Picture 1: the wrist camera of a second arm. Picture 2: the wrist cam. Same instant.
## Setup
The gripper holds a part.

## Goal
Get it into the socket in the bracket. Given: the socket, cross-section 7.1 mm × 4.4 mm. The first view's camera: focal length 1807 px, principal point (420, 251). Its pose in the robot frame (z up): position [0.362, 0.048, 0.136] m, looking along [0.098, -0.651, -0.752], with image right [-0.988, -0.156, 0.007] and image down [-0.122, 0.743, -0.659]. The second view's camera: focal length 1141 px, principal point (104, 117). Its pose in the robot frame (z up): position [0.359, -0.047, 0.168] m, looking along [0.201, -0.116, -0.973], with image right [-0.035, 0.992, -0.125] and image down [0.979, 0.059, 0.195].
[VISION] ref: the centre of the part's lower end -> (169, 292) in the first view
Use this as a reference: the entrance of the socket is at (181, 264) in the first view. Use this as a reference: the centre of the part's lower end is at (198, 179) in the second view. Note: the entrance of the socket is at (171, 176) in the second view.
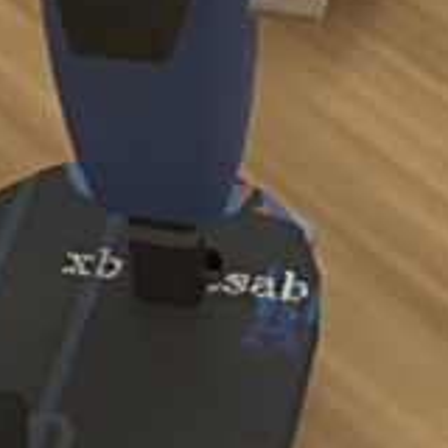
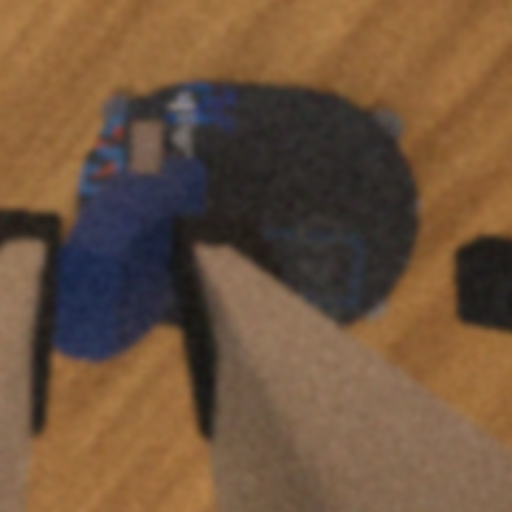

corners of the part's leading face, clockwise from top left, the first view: (141, 275), (208, 285), (198, 310), (130, 300)
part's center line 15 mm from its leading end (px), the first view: (161, 159)
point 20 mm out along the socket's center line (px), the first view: (159, 107)
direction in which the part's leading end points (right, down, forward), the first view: [-0.04, 0.77, 0.64]
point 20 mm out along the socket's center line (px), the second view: (160, 215)
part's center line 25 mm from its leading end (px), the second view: (156, 226)
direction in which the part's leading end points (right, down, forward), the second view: [0.28, -0.18, 0.94]
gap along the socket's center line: 0.4 mm
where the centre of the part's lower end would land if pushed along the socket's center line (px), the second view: (198, 178)
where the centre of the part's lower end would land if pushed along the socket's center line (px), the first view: (170, 296)
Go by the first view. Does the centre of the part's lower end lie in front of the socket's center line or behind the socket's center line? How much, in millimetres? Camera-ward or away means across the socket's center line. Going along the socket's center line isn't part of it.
3.5 mm in front
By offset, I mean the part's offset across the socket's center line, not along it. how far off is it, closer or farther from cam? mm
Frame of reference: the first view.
closer, 3.5 mm
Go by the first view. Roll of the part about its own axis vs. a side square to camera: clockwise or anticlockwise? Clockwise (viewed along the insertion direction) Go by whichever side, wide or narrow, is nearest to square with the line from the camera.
clockwise
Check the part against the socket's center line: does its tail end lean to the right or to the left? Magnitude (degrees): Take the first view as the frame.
4 deg right
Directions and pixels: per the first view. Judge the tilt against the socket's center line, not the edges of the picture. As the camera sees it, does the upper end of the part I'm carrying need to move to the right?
No
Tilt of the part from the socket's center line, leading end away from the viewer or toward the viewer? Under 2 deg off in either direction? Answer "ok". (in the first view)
toward
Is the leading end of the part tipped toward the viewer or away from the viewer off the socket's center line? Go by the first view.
toward
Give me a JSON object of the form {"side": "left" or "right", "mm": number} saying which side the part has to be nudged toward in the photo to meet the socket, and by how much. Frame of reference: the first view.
{"side": "right", "mm": 1.4}
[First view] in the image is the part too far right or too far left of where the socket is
too far left
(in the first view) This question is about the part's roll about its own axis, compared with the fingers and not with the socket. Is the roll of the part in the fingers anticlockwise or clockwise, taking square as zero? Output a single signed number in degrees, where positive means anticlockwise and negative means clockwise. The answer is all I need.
-1
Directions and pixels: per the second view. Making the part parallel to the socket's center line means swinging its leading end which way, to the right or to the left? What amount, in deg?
9 deg left
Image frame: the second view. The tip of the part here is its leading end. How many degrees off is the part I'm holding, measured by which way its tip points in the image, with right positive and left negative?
9°
